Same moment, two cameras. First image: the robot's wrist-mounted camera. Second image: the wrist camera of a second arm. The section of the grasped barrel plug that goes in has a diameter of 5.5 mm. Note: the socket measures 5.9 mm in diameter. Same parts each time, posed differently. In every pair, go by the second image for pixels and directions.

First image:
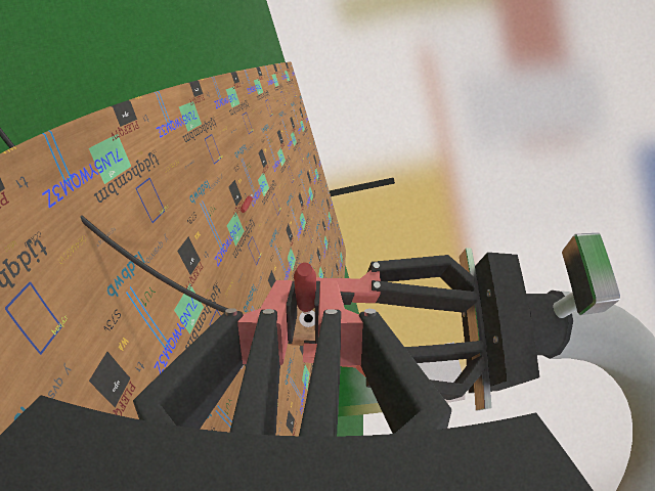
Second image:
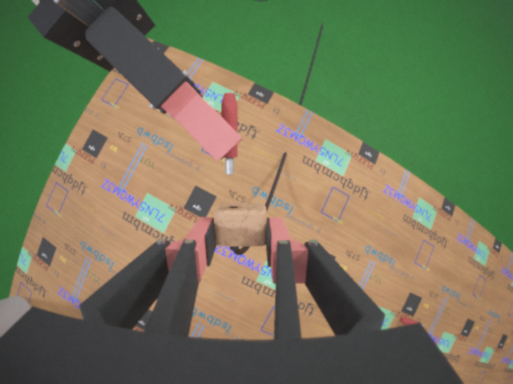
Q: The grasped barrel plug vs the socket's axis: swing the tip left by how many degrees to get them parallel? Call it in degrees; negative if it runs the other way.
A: 0

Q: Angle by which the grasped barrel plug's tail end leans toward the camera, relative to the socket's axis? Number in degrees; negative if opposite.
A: +2

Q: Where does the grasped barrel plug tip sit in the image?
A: (229, 174)

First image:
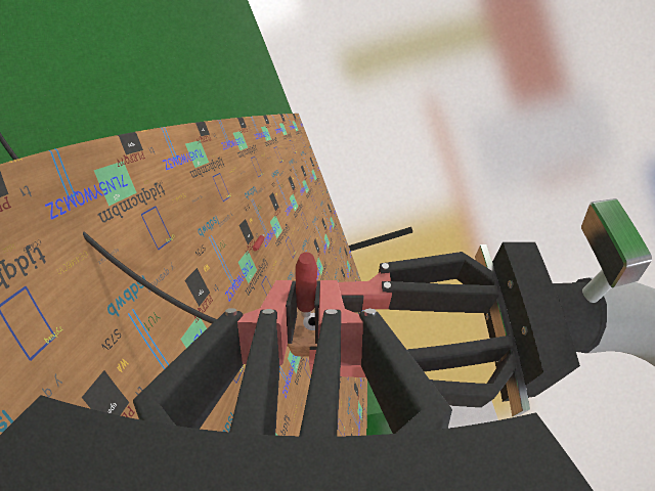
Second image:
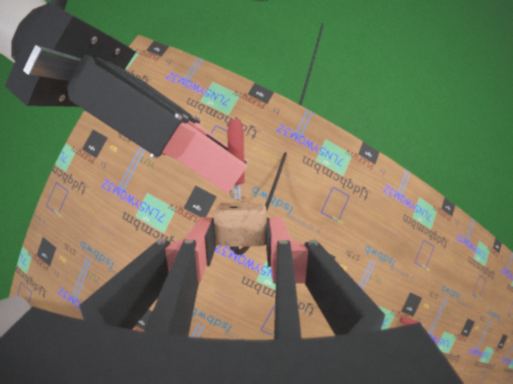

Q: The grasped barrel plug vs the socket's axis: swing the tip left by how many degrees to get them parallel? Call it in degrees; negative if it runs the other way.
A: +1

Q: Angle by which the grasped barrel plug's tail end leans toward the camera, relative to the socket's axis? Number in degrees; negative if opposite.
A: +9

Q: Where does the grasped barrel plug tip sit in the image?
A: (237, 198)
